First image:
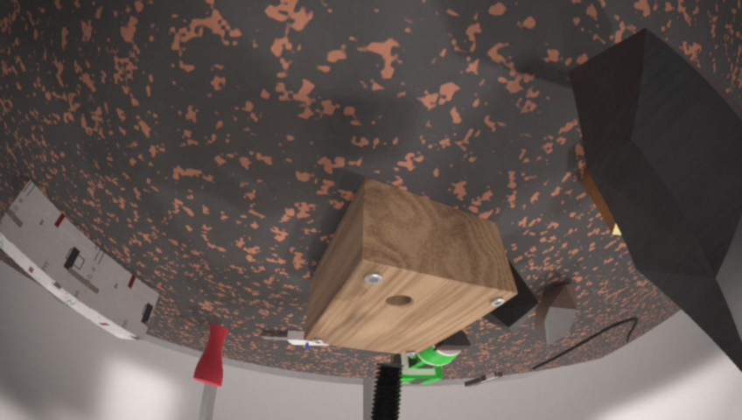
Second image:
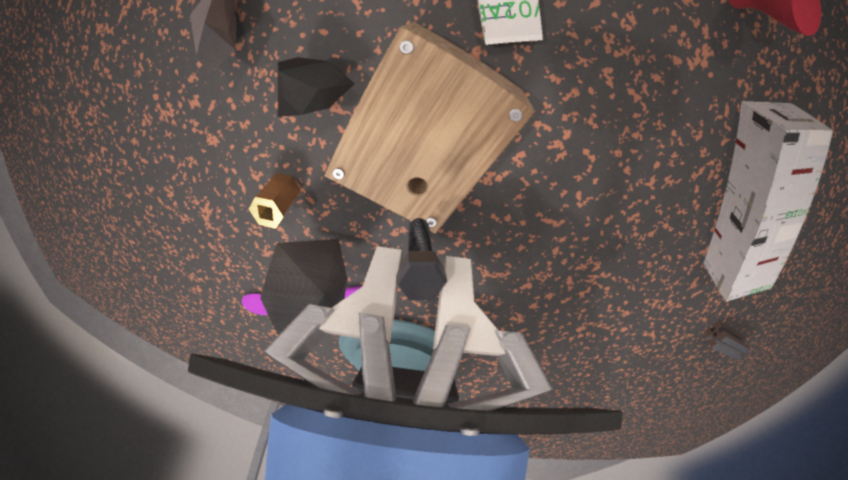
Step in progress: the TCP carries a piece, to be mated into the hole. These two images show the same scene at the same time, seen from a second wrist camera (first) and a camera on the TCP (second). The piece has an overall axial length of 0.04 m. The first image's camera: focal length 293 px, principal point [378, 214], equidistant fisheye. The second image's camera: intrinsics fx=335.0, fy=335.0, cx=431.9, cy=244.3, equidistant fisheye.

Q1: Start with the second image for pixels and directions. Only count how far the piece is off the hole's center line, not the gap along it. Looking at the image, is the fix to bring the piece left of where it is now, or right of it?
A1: The fix is to bring it left.

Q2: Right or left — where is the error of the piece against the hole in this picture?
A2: Right

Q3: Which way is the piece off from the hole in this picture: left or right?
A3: right

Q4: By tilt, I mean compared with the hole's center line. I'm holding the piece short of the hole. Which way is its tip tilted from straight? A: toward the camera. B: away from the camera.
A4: B

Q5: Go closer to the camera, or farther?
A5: Closer.

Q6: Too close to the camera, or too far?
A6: Too far.

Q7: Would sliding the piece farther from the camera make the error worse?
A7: Yes

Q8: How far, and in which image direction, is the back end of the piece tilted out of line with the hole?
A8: 5° to the right
